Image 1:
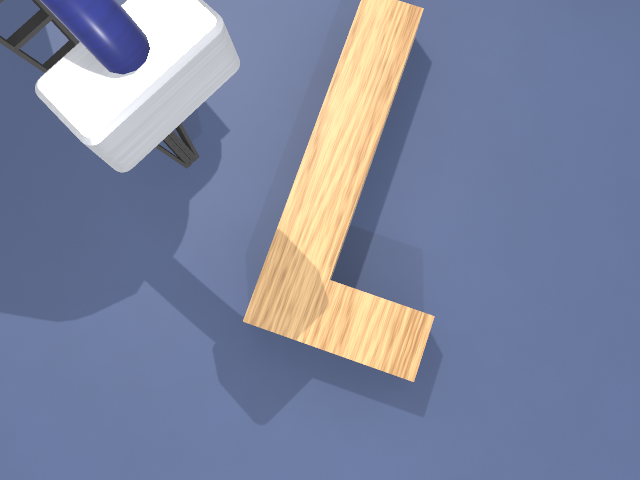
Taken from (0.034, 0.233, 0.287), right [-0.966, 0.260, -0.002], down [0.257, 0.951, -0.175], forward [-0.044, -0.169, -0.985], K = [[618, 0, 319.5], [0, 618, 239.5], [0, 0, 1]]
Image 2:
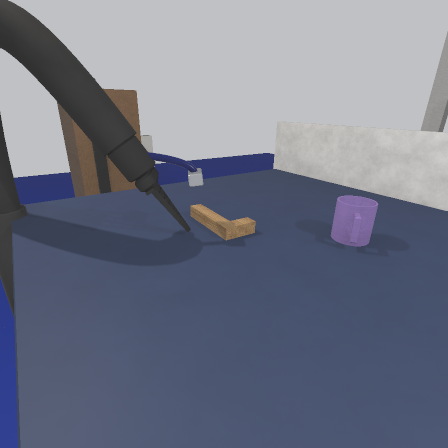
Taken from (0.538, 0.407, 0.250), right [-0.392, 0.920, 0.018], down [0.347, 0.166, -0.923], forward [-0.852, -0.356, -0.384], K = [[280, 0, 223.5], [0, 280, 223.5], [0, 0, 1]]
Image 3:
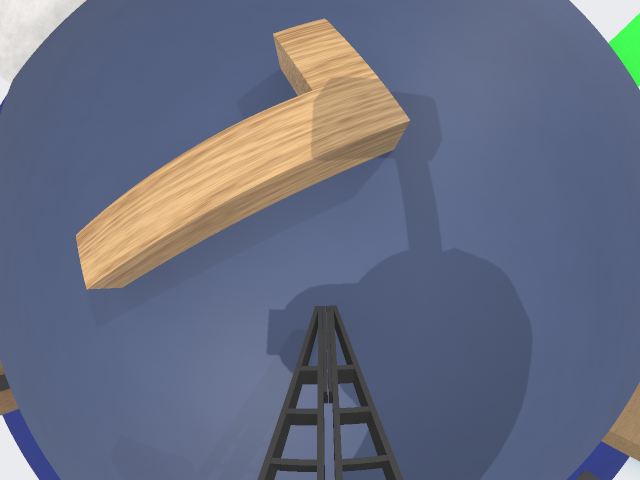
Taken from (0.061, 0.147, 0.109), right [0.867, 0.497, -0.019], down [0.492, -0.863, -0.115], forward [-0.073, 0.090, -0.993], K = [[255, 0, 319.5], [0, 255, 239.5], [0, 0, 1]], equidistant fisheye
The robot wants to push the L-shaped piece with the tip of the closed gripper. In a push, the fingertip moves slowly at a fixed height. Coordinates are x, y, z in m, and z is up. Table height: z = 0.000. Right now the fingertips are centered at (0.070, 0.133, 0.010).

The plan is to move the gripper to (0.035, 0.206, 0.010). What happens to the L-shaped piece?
It slides, and turns counterclockwise by about 15° (seen from above).

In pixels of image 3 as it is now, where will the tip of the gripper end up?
(337, 122)

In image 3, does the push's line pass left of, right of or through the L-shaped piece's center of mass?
Right of it
